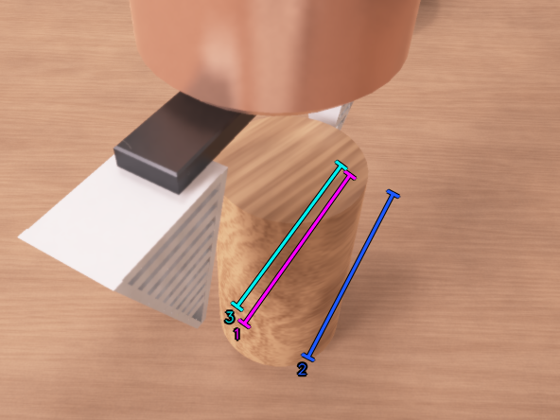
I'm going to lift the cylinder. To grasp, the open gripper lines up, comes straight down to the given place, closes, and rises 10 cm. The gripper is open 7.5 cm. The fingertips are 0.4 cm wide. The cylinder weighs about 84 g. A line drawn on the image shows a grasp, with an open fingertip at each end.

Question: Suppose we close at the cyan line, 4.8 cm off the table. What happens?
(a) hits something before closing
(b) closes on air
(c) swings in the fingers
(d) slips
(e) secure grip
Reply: e
